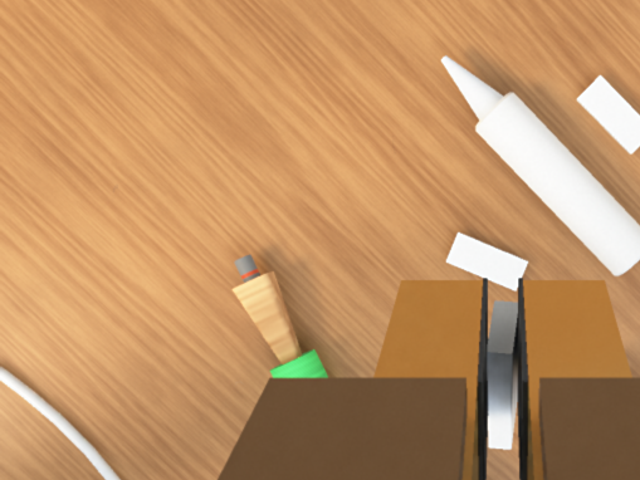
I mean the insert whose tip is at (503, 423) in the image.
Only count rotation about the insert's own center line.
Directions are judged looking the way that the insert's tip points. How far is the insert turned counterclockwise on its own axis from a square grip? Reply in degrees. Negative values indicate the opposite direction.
-6
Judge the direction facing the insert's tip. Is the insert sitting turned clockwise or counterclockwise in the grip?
Counterclockwise
